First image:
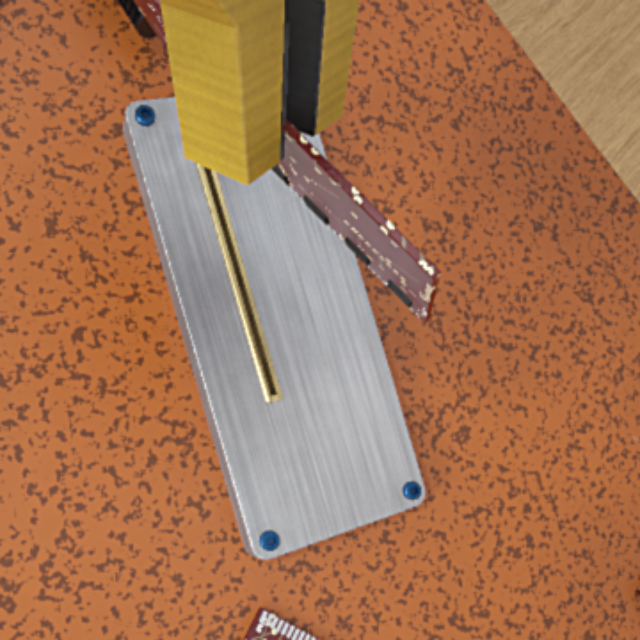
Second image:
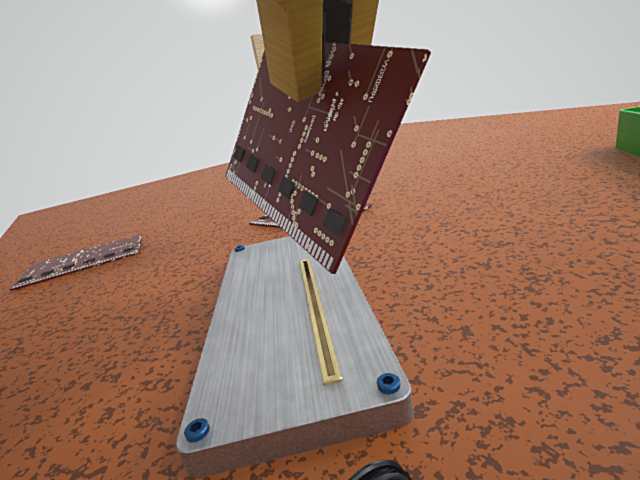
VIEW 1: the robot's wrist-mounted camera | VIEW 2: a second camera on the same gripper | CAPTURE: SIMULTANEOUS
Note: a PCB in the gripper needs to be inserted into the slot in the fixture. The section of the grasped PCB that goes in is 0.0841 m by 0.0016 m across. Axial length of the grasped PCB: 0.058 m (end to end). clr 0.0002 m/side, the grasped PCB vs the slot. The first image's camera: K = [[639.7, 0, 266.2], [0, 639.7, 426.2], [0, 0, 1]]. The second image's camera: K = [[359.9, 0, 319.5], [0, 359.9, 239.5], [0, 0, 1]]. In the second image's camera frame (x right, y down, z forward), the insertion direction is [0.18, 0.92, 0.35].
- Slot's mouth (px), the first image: [235, 263]
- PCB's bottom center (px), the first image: [310, 205]
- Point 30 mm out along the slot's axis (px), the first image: [265, 223]
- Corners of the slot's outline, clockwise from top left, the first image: [194, 137], [201, 136], [275, 389], [269, 391]
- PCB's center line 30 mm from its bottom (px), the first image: [289, 161]
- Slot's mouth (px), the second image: [314, 302]
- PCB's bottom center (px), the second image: [267, 214]
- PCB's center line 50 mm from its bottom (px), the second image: [318, 69]
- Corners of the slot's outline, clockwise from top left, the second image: [303, 262], [307, 261], [334, 371], [327, 372]
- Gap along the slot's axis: 38.3 mm
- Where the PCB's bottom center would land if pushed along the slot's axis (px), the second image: [289, 307]
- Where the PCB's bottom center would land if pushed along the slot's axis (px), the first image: [264, 259]
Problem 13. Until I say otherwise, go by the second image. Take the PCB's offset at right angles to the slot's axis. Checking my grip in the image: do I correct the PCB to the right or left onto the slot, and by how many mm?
Right, 9.8 mm
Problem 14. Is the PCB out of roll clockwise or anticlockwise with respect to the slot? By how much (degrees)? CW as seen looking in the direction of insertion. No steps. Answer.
Anticlockwise, 26.8 degrees
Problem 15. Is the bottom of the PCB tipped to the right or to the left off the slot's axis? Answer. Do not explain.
Left
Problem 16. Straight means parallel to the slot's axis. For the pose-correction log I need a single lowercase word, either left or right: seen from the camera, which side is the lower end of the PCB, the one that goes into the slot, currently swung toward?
left
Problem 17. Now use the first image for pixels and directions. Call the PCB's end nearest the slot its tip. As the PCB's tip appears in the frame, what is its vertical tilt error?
Tip tilted up
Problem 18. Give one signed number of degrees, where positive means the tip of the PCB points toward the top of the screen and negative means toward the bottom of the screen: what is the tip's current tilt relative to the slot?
8.5
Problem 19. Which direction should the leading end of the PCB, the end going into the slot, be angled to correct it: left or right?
left
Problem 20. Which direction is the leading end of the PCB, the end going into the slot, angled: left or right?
right
